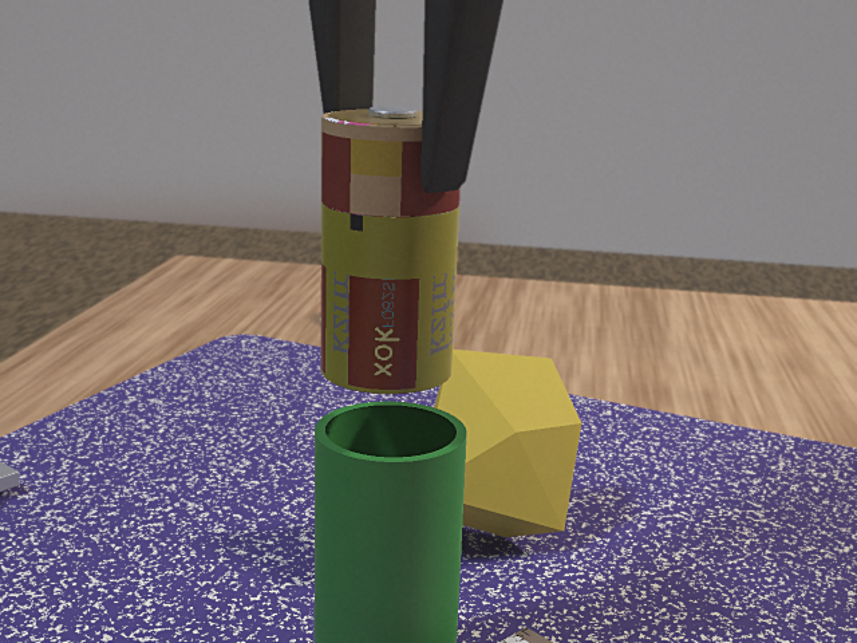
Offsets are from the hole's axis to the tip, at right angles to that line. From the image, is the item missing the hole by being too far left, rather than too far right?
Yes
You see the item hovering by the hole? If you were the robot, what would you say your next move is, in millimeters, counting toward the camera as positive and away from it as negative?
+1.1 mm
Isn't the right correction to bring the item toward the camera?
Yes
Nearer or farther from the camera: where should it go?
nearer
